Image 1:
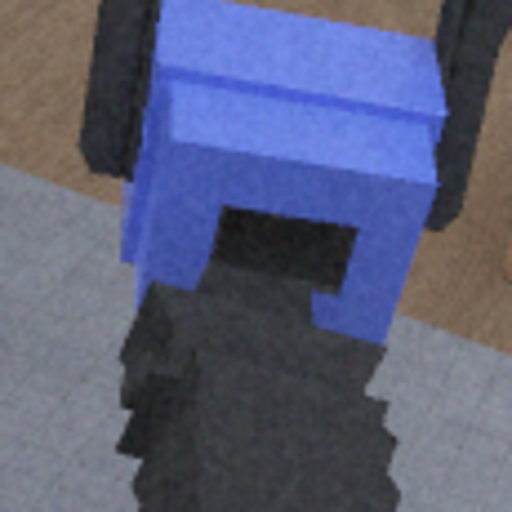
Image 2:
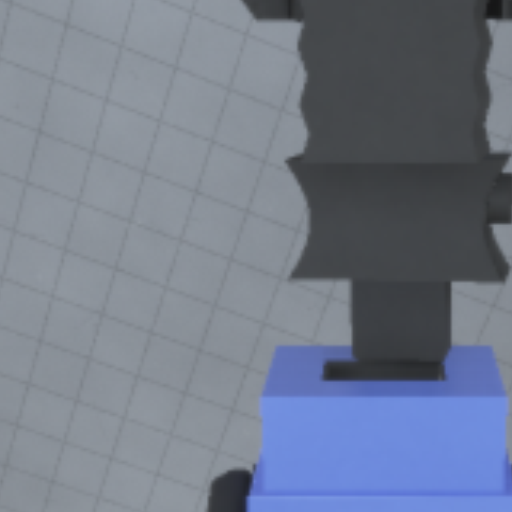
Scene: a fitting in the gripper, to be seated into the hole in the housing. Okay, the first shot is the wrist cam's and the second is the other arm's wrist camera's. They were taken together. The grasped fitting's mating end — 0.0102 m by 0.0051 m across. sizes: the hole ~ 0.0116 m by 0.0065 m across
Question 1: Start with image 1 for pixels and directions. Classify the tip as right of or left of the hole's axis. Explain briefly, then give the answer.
Tip at (249, 291), hole at (281, 251)
Gap along the axis ≈ 0.3 mm
Pushed straight in, it lands at (249, 289)
Its miss has a component of 34.0 px left
Scale that way ≈ 10.76 px/mm
Offset = 34.0 / 10.76 = 3.2 mm
=> Left

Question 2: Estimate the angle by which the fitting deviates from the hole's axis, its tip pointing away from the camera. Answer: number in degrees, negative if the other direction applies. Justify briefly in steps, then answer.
If it were straight, the fitting would be seen about 36° from end-on
It's seen about 38° from end-on
Its back end leans 38 - 36 = 2° away from the camera, so its tip points toward the camera
=> -2

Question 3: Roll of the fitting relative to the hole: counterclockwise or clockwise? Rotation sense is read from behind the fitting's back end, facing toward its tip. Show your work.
Across its tip, its midline runs from (201, 277) to (297, 305)
Matched to the hole, that would run from (199, 284) to (300, 299)
So it's rolled about 9° clockwise
=> Clockwise

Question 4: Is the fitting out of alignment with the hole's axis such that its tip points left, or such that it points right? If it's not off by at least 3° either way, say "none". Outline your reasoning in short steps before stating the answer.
Tip at (249, 291)
20 mm back along its center line: (256, 437)
If it were straight, that would be at (255, 430)
The difference has a component of 0.5 px right
At about 11.62 px/mm, that's 0.5 / 11.62 = 0.0 mm
Its back end leans asin(0.0 / 20) = 0° that way
=> none

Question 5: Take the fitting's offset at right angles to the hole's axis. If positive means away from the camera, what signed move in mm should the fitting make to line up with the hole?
-4.1 mm

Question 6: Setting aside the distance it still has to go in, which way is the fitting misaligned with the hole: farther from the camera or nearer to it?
Farther
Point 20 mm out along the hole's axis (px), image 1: (290, 389)
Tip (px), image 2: (402, 355)
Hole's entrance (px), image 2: (384, 370)
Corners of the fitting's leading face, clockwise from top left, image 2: (362, 348), (448, 350), (444, 361), (354, 359)
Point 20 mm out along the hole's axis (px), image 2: (384, 176)
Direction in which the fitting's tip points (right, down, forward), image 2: [0.01, 0.95, 0.33]
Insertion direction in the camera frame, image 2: [0.00, 0.93, 0.36]
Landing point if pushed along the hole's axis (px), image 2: (402, 357)

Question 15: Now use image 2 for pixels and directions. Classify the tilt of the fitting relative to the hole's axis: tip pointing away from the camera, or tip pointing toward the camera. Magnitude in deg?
Toward, 2°

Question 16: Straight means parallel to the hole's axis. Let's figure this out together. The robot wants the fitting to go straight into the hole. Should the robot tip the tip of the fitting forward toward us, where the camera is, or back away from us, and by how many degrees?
Back away from us, 2 degrees.
